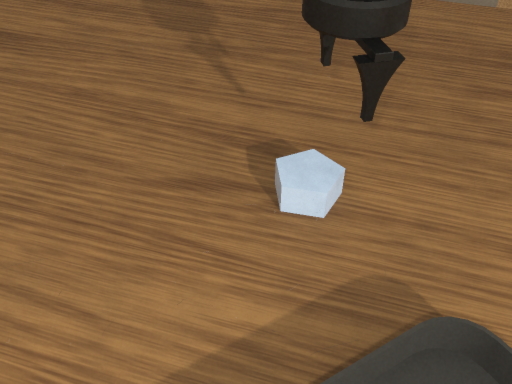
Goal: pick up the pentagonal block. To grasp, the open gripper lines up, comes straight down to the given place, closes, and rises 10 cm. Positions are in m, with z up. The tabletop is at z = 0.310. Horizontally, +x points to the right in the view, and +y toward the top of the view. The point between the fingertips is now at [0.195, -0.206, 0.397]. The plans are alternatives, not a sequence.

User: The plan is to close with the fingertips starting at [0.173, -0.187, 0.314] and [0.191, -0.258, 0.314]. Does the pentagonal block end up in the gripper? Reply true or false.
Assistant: true

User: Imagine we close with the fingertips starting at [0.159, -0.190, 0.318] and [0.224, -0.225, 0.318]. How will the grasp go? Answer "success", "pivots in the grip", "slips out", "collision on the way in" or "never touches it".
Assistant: slips out

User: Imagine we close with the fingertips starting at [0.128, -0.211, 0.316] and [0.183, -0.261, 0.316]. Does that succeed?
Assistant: No.

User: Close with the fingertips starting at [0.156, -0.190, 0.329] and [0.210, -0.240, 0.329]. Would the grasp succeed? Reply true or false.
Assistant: true

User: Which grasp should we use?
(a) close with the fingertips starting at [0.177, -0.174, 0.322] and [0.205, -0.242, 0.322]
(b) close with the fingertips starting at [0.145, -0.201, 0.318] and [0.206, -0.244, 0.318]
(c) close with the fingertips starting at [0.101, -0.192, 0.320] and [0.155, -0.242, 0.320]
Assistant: (b)

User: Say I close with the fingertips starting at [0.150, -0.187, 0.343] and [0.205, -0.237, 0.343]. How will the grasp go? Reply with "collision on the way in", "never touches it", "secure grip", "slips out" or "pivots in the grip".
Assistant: never touches it

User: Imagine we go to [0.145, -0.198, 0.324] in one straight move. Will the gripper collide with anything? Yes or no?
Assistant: Yes

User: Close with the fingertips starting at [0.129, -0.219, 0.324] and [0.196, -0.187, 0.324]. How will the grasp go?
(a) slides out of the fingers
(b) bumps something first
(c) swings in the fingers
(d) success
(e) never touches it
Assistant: d

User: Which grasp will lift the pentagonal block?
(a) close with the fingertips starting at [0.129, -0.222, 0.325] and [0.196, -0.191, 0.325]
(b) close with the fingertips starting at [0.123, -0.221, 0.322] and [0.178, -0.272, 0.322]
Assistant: (a)

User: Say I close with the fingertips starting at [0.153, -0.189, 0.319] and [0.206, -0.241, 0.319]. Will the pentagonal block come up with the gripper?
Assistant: Yes
